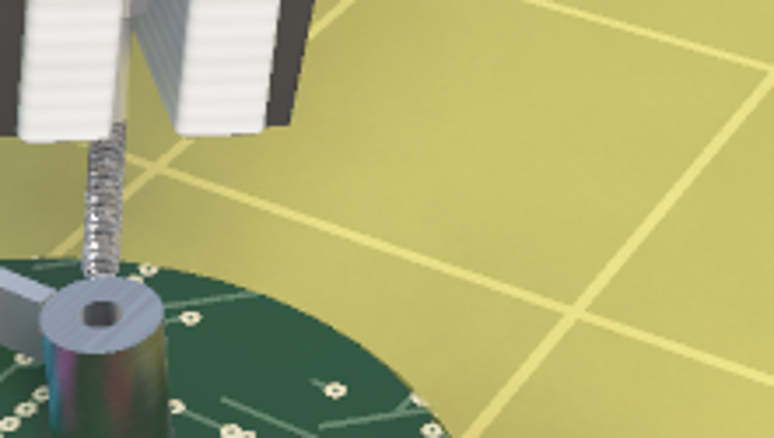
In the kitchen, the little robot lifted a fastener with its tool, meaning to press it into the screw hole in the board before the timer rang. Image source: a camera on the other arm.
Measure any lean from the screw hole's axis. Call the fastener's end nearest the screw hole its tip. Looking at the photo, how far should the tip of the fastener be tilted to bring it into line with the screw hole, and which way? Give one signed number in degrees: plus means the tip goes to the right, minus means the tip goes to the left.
8°
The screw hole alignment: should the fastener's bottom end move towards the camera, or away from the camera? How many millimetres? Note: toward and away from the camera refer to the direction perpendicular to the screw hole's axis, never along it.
Away, 1.9 mm
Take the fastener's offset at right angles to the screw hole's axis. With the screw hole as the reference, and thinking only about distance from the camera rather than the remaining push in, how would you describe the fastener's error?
Closer to the camera than the target
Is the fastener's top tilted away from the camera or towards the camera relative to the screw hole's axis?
Away
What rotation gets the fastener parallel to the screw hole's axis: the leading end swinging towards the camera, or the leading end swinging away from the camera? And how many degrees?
Away, 11°
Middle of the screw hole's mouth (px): [101, 314]
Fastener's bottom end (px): [100, 270]
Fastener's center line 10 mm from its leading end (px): [106, 154]
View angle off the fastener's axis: 65°
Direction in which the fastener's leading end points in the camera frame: [-0.08, 0.94, 0.32]
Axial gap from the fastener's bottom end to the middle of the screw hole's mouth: 5.9 mm
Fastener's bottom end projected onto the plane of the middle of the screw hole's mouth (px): [106, 328]
